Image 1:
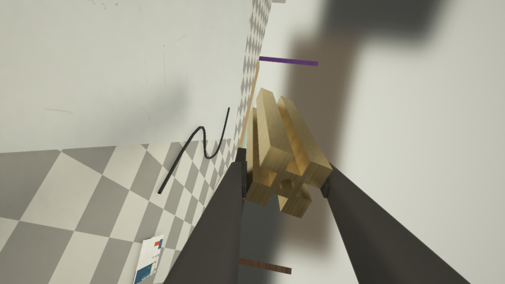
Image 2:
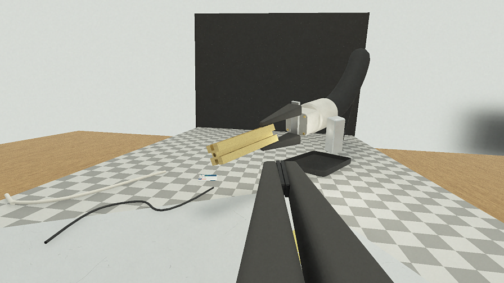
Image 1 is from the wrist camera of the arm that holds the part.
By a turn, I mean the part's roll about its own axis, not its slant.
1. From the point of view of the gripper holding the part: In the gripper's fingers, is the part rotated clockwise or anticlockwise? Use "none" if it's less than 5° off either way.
clockwise
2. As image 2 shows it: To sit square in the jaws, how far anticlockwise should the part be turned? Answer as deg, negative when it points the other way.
-23
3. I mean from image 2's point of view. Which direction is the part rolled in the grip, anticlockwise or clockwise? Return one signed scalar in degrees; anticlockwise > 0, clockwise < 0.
23
